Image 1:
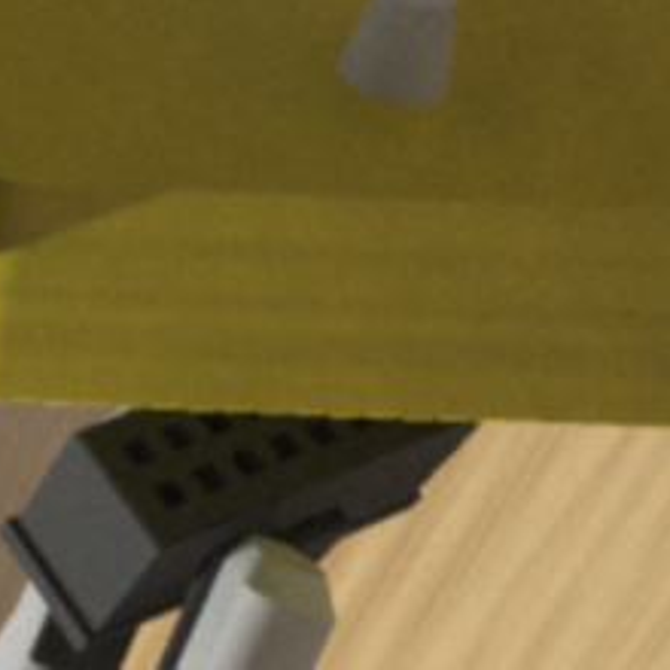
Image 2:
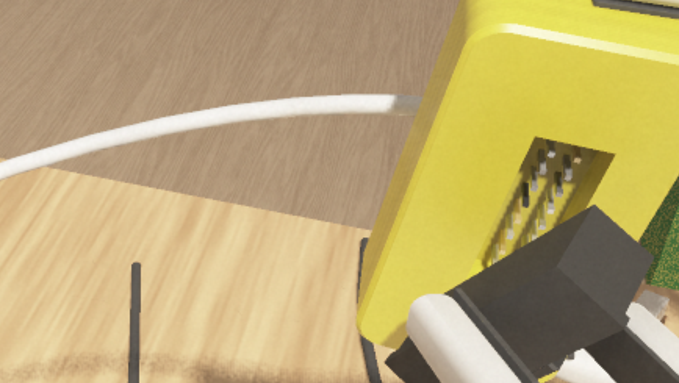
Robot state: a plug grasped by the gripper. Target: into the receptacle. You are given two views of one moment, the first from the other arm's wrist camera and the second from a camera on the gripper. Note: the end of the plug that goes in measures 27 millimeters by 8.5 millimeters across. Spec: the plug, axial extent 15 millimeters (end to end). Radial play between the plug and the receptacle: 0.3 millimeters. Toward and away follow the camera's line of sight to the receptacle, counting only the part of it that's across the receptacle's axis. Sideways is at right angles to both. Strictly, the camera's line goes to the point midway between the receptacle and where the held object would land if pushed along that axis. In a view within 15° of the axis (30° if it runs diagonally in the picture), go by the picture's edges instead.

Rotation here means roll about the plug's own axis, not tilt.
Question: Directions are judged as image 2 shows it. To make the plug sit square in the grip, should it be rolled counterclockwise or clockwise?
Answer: Counterclockwise
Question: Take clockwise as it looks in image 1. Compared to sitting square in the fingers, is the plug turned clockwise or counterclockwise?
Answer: Counterclockwise
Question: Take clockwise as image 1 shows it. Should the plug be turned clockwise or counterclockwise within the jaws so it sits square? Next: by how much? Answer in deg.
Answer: Clockwise, 25 degrees
